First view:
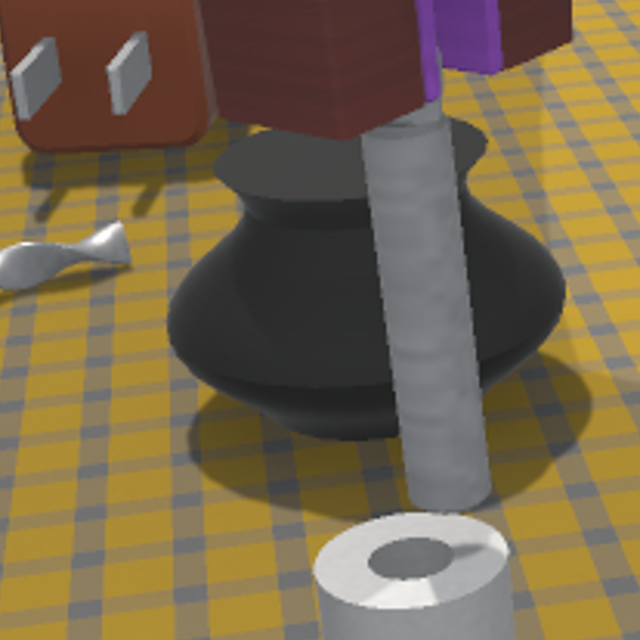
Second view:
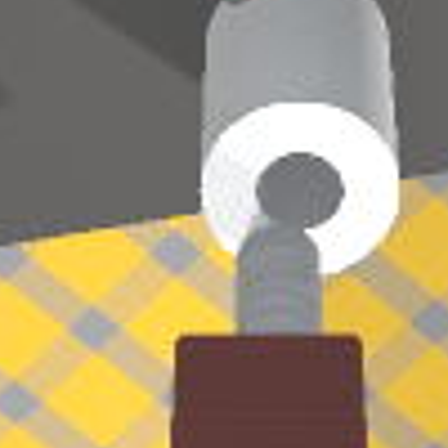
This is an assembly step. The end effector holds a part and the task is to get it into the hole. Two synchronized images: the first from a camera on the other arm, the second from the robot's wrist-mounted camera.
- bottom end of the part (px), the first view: (450, 498)
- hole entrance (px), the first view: (411, 558)
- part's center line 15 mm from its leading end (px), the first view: (424, 286)
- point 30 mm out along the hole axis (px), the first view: (364, 114)
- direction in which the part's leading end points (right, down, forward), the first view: [0.09, 0.90, 0.43]
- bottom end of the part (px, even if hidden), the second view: (278, 258)
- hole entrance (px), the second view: (300, 191)
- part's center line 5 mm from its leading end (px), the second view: (278, 296)
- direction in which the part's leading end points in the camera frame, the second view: [0.00, -0.54, 0.84]
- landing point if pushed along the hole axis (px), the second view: (278, 230)
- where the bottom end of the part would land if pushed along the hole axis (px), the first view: (455, 544)

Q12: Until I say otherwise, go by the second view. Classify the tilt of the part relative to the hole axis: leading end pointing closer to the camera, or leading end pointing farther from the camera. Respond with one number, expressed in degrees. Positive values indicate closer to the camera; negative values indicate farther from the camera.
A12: -2

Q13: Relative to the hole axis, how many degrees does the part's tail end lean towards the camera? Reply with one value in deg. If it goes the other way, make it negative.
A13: 2

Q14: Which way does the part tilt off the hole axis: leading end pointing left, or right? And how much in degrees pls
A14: 0°

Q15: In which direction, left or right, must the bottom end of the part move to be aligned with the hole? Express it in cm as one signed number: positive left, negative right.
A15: -0.14

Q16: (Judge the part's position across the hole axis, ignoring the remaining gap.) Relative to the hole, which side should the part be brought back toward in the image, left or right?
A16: Right

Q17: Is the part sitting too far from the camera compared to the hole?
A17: Yes

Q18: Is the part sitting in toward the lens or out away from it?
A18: out

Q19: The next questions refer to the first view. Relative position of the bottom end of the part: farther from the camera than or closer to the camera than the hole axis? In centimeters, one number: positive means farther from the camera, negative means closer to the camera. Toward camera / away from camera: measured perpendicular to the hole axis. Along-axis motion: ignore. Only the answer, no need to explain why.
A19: 0.12

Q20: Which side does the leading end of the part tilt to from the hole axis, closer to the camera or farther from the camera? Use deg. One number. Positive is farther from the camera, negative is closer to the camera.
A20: 1

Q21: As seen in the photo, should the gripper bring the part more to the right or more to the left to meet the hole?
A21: It should bring it more to the left.
